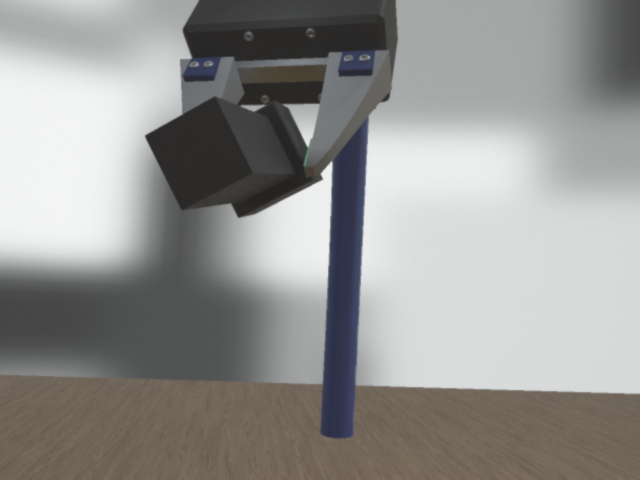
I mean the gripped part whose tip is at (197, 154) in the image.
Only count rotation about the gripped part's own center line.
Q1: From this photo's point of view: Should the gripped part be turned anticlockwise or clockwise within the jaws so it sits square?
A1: clockwise
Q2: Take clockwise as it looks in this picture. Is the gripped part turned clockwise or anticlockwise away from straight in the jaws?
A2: anticlockwise
